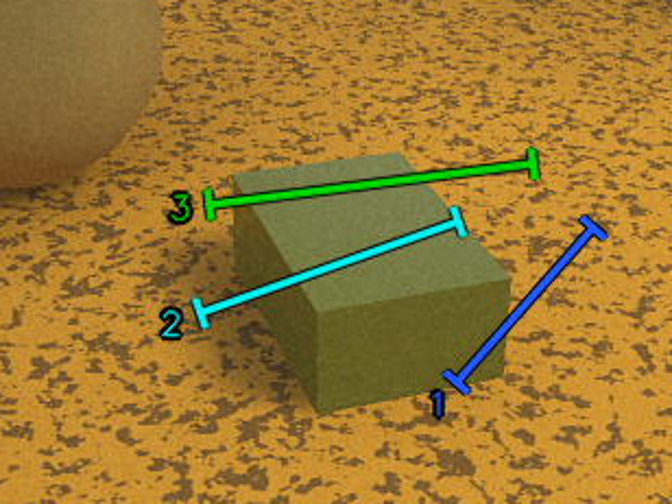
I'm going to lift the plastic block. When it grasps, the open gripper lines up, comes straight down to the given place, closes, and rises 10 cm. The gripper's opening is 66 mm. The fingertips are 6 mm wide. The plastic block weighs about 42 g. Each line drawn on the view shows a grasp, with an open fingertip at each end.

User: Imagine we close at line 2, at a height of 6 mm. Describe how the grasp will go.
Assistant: It's held firmly, and lifts cleanly.
